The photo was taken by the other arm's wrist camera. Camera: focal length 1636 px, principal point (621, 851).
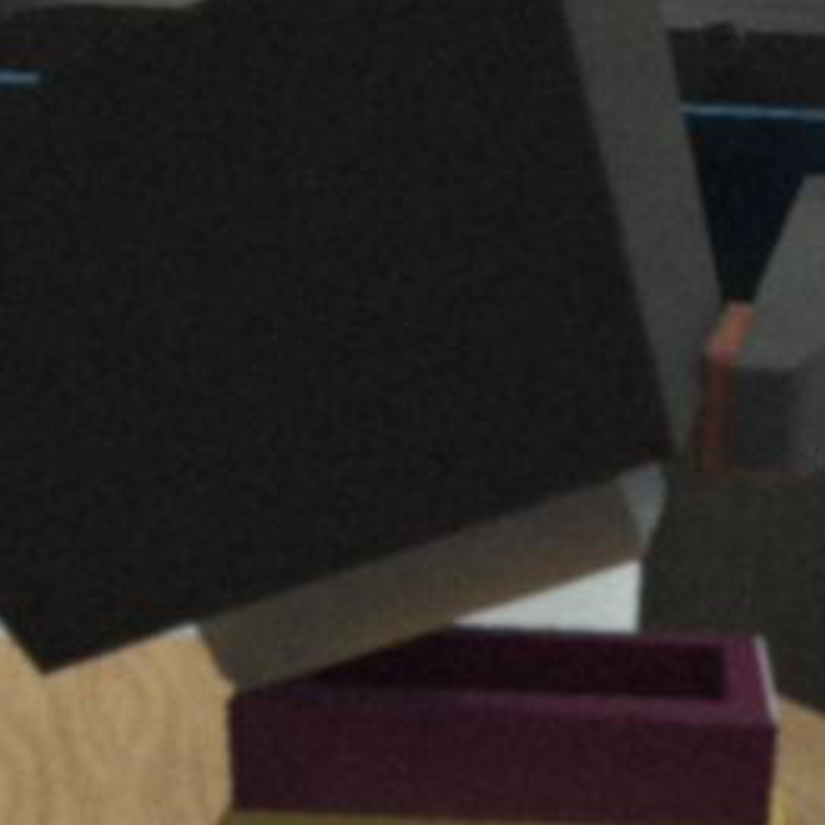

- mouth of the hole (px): (511, 663)
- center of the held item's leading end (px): (452, 600)
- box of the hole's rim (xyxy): [278, 627, 731, 702]
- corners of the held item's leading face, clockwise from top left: (293, 633), (661, 508), (639, 561), (242, 692)
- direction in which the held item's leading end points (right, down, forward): [0.36, 0.84, 0.41]
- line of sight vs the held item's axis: 76°
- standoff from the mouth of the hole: 6.5 mm
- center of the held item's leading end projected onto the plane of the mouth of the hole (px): (453, 694)
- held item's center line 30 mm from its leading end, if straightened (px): (450, 88)
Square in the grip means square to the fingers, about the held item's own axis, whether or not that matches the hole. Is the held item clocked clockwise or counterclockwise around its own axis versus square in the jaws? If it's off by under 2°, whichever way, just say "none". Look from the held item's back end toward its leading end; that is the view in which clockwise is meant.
none
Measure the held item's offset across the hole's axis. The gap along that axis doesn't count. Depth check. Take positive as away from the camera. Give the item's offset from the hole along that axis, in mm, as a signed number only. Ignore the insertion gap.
-6.5
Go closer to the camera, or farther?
Farther.
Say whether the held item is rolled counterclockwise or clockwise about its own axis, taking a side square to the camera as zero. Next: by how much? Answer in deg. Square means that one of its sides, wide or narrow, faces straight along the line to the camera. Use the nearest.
clockwise, 21°
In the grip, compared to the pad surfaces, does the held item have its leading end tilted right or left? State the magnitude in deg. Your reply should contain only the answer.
right, 23°
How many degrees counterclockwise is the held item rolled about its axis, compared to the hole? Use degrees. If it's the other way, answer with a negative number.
-8
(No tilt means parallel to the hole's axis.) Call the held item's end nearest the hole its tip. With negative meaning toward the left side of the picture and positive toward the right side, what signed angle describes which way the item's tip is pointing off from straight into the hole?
+23°
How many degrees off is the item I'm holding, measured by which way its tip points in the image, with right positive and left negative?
23°
